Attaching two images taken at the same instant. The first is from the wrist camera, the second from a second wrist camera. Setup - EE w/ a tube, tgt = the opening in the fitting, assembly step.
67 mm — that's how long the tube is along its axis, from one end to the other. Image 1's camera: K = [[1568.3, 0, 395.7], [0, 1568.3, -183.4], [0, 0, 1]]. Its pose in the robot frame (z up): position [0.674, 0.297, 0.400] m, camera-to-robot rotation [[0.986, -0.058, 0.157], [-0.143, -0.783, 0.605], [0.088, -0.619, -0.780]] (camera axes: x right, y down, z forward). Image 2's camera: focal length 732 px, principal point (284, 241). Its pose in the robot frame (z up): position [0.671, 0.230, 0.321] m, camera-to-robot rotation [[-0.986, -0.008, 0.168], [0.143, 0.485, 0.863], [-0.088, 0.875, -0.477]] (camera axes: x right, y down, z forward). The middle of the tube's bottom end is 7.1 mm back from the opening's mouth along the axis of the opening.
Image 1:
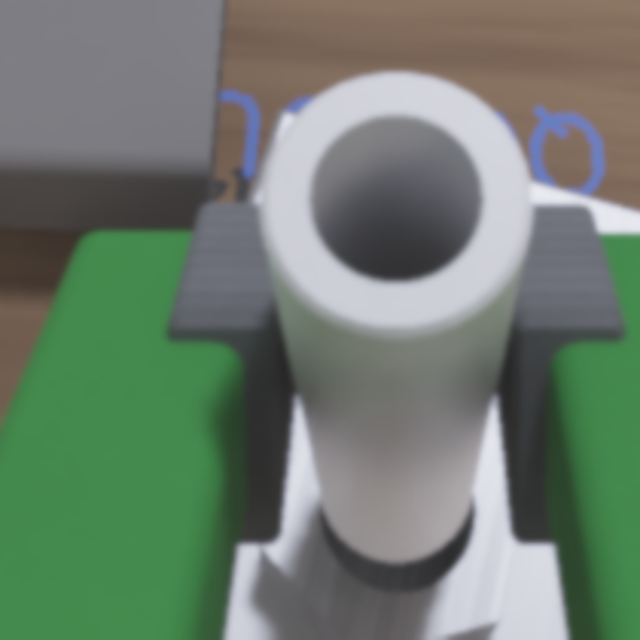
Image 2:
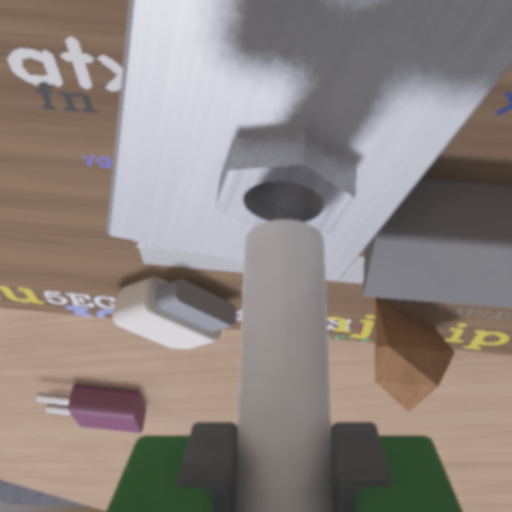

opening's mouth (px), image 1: (398, 507)
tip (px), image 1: (396, 476)
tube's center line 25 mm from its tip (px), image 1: (396, 405)
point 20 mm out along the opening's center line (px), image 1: (421, 435)
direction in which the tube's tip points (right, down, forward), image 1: [0.00, 0.55, 0.84]
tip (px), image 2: (284, 242)
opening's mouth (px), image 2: (283, 203)
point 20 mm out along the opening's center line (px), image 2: (271, 313)
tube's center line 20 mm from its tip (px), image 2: (284, 355)
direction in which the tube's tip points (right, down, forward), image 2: [0.00, -0.83, 0.55]
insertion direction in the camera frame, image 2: [0.09, -0.87, 0.48]
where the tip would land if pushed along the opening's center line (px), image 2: (288, 205)
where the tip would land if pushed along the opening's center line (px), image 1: (389, 499)

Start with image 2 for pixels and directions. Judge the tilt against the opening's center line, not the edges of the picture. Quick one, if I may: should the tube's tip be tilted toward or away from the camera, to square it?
Toward

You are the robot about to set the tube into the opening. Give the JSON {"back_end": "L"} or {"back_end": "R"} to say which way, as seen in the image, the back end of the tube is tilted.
{"back_end": "R"}

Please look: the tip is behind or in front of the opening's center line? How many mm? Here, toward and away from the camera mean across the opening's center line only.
0.6 mm behind

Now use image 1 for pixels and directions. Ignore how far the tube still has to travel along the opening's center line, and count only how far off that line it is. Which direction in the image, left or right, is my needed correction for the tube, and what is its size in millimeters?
Right, 1.0 mm

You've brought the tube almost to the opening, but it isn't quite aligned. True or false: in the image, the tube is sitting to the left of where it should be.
True
